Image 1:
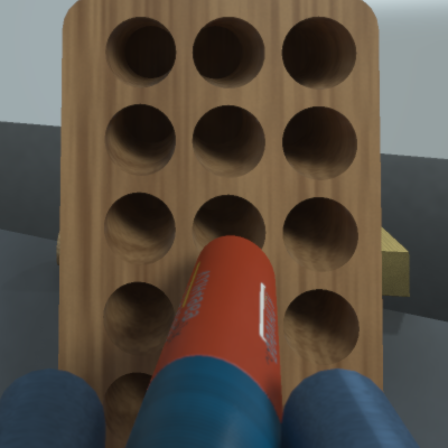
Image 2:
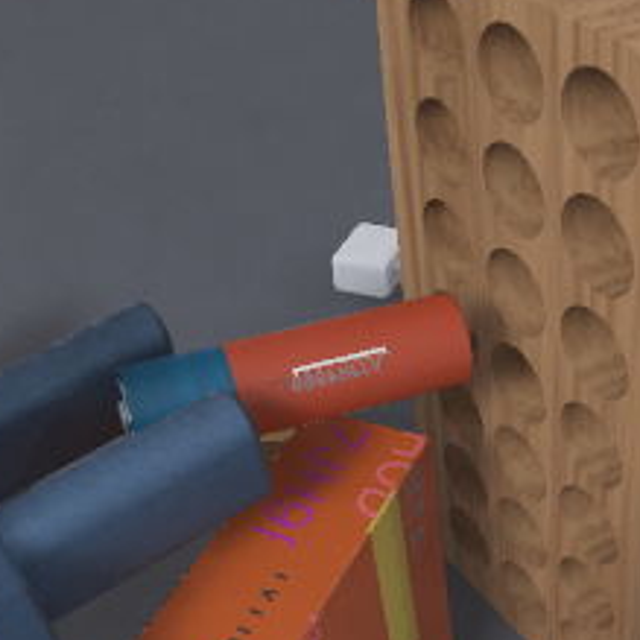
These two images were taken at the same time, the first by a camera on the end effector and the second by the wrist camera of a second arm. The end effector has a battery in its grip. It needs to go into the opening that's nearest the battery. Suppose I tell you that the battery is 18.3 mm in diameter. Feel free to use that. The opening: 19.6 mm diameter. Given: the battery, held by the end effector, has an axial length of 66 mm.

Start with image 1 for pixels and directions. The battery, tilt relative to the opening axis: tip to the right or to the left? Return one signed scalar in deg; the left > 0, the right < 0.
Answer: -9.9
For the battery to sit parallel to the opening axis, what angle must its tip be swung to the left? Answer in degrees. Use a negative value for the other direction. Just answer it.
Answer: +9.9
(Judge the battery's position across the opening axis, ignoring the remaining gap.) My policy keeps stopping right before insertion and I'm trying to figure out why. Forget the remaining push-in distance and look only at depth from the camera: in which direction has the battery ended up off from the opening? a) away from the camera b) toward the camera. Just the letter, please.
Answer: a
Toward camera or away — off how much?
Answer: 4 mm away from the camera.
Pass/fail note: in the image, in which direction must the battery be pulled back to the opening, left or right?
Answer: Right
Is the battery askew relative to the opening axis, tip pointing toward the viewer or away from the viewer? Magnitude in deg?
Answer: 7.1° away
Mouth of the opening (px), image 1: x=228, y=231
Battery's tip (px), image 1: x=234, y=276
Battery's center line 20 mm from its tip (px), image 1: x=227, y=323
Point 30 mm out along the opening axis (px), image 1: x=246, y=297
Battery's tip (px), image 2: x=454, y=337
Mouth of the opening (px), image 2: x=515, y=293
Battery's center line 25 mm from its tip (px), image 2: x=333, y=367
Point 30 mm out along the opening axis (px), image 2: x=388, y=353
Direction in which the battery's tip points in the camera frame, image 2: [0.89, -0.21, 0.40]
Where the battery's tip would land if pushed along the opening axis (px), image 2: x=514, y=308
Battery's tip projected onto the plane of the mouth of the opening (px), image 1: x=227, y=246
